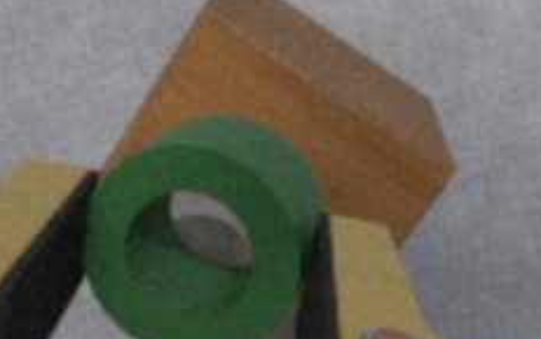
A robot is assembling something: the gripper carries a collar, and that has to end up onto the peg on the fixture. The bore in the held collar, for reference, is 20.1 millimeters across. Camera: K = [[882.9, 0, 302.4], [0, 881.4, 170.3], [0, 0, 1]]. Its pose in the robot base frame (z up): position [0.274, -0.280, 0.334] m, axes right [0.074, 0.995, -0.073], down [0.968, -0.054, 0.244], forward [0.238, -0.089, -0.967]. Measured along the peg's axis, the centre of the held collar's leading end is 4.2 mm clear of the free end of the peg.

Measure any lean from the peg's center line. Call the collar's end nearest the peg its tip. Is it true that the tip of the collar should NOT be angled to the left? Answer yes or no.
no
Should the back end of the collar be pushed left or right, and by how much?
Right, 10°
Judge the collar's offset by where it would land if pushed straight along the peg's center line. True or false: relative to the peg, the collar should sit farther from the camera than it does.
True
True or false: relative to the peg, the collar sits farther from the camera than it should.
False
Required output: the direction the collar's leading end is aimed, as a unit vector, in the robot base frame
[-0.01, 0.11, -0.99]
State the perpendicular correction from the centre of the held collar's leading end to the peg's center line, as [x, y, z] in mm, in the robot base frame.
[11.7, -6.5, -0.2]
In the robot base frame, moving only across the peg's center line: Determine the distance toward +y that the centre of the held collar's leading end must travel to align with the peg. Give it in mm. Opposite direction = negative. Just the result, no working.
-7
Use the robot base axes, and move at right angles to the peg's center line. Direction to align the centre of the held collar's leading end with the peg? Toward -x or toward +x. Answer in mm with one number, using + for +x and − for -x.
12
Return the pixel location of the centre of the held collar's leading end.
(226, 211)
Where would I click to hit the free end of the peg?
(199, 267)
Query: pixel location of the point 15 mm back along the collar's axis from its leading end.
(201, 240)
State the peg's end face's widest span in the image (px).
82
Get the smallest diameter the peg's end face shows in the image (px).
75
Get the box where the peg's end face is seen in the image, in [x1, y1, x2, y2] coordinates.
[158, 228, 240, 304]
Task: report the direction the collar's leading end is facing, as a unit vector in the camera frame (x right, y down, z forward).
[0.18, -0.26, 0.95]
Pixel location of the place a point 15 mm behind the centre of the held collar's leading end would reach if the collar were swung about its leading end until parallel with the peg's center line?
(218, 243)
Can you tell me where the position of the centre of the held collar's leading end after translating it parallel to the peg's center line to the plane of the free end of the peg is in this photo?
(228, 204)
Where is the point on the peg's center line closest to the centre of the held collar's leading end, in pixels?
(196, 276)
